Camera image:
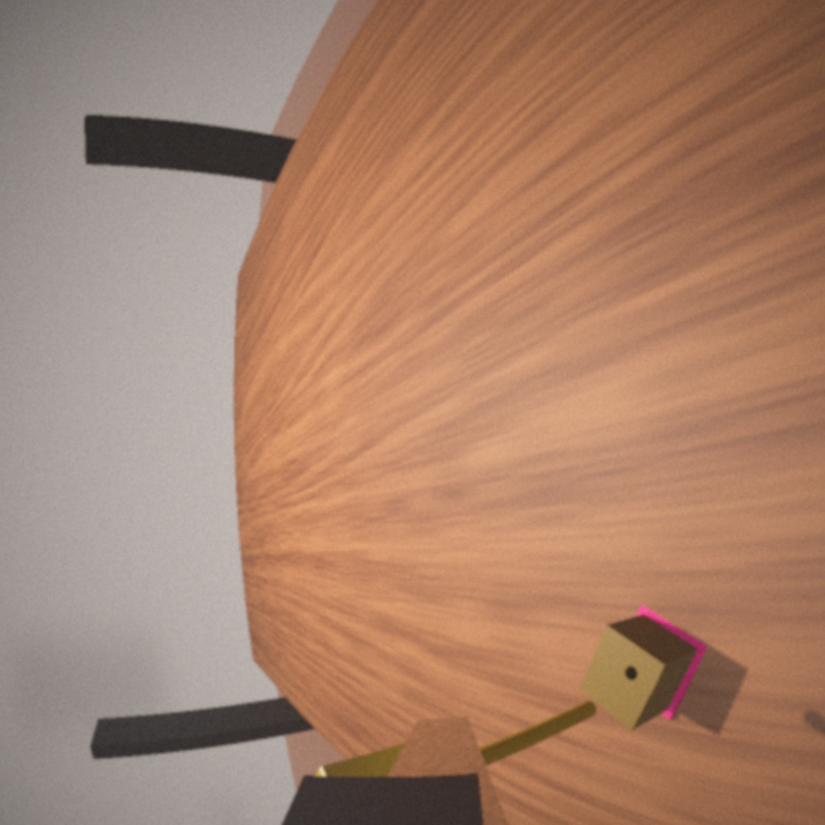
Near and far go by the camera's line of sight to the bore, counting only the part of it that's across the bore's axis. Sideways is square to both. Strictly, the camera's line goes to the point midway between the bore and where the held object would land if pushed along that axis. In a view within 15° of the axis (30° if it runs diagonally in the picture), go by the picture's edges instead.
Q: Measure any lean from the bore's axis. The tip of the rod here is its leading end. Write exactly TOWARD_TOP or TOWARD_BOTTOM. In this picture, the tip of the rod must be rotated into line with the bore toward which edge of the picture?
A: TOWARD_BOTTOM

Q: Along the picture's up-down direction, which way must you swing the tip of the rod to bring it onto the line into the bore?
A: Downward

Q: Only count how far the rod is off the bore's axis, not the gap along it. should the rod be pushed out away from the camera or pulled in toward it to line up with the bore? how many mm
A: pushed out away from the camera, 5.6 mm

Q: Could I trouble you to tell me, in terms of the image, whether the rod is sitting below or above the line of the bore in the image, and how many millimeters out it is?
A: Below, 4.2 mm

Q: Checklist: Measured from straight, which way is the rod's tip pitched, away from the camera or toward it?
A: The tip is pitched 7.8° toward the camera.

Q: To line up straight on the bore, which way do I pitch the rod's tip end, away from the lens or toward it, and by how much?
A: Away from the lens, 7.8°
